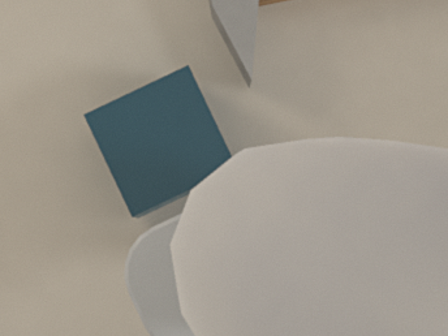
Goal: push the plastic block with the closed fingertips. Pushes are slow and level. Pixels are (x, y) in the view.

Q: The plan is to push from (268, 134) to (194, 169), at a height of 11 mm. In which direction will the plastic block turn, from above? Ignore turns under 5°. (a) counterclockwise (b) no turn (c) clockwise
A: c
